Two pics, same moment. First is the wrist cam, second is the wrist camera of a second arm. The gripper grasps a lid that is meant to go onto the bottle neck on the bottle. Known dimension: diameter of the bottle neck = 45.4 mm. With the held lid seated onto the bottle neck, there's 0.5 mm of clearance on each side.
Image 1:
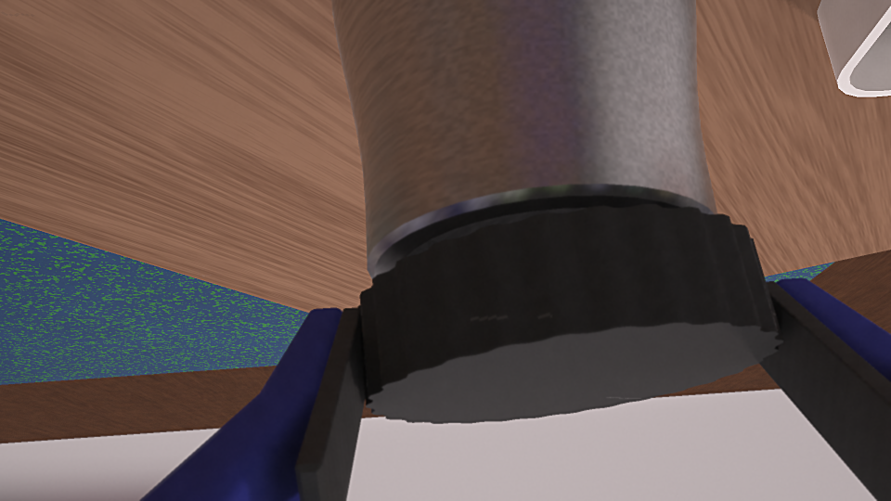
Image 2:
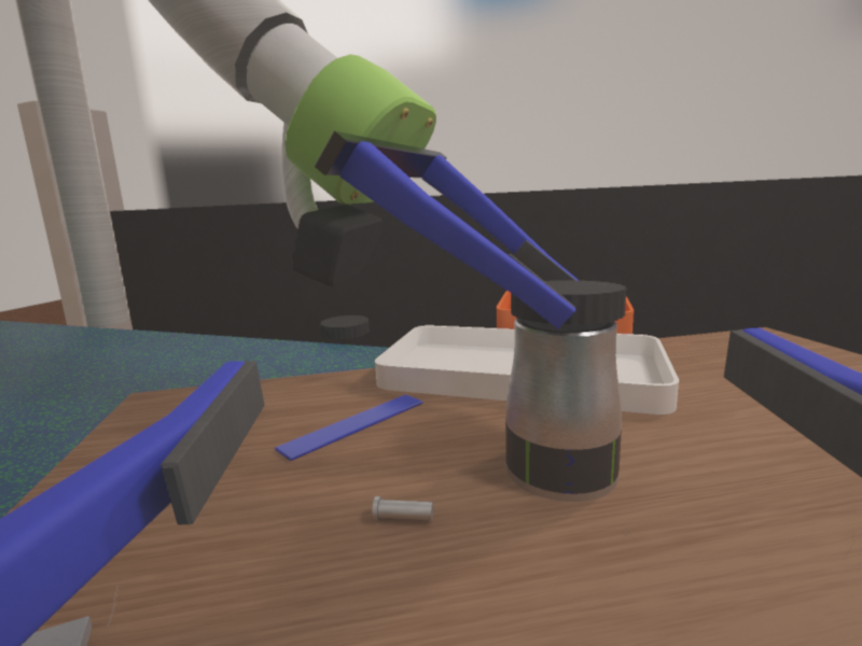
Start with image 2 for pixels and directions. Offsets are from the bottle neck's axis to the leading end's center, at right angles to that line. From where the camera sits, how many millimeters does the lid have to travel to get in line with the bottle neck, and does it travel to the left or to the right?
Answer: 1 mm, to the left

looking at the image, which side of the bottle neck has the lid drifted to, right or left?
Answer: right

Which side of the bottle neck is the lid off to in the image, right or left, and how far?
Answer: Right, 1 mm

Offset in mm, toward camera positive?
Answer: -1 mm

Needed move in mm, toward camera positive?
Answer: 1 mm

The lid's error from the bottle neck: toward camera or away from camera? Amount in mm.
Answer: Away from camera, 1 mm.

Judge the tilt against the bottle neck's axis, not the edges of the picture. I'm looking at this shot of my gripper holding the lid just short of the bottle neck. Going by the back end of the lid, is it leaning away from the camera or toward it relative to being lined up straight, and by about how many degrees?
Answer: Away from the camera, 3°

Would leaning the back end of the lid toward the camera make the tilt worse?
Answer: No
